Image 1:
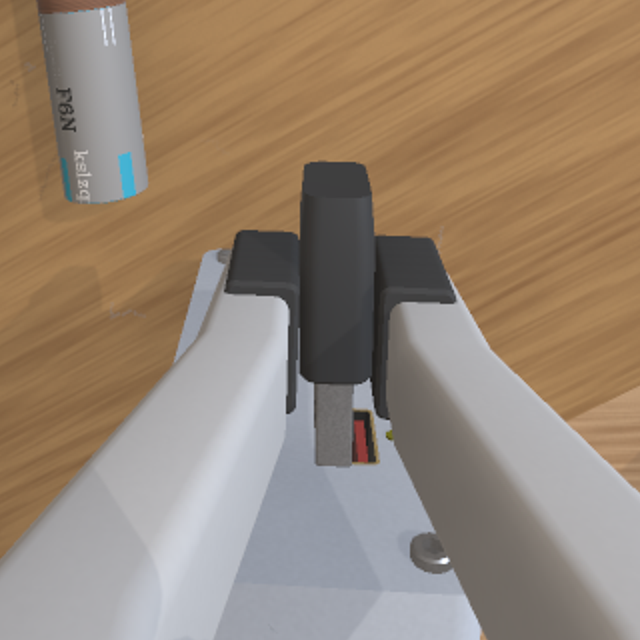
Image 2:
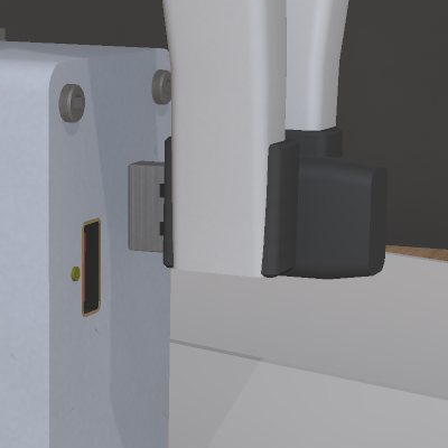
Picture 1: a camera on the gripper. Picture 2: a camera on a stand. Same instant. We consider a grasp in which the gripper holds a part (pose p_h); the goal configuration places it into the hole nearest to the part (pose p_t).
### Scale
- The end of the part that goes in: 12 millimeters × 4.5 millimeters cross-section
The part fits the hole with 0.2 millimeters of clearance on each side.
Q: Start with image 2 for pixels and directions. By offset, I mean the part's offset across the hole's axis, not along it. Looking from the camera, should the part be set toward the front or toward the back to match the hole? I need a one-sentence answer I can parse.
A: It should be set toward the front.

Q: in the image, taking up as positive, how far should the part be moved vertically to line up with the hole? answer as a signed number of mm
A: -9.1 mm
